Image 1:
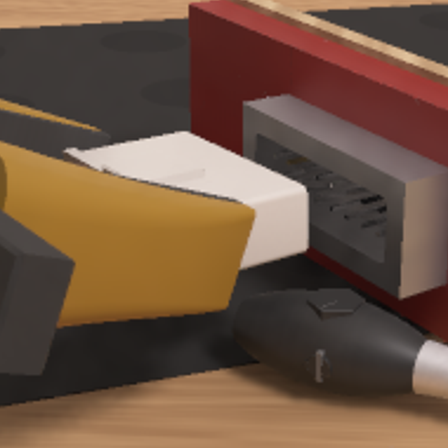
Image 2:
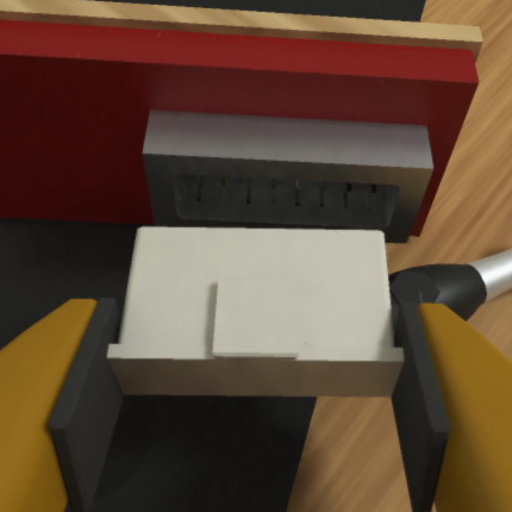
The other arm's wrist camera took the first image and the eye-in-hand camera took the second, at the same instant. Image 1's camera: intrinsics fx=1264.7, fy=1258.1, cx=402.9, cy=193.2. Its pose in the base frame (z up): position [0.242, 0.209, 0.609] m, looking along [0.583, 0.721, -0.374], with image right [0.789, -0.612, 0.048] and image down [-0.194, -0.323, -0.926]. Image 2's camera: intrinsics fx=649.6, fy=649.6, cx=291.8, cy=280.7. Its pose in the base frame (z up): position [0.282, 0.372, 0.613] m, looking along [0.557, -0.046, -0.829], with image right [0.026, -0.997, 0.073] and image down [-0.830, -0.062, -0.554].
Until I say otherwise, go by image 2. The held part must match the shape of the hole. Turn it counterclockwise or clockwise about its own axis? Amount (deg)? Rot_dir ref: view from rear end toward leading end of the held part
Clockwise, 3°
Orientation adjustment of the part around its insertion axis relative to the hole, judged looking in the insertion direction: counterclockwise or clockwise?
clockwise
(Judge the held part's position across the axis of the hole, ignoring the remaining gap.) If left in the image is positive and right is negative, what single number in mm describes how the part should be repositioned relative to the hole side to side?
-3.8 mm
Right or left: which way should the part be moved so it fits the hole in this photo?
right
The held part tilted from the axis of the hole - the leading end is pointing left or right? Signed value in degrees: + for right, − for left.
0
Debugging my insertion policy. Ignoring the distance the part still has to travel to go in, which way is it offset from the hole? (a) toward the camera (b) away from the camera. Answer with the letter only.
a
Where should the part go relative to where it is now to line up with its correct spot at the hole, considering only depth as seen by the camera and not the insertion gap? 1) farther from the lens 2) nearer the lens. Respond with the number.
1
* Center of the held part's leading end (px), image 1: (243, 187)
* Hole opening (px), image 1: (316, 195)
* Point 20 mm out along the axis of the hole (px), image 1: (212, 220)
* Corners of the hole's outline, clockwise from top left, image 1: (255, 131), (387, 199), (384, 265), (255, 191)
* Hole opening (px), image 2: (285, 202)
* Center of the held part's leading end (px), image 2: (261, 249)
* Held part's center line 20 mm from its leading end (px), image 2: (257, 366)
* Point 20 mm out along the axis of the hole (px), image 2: (284, 303)
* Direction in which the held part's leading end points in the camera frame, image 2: [0.00, -0.83, 0.56]
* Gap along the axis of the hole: 11.9 mm
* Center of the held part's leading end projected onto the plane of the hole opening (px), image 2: (263, 191)
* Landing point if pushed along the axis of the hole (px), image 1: (303, 173)
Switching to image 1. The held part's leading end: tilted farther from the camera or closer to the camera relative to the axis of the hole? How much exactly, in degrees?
0°
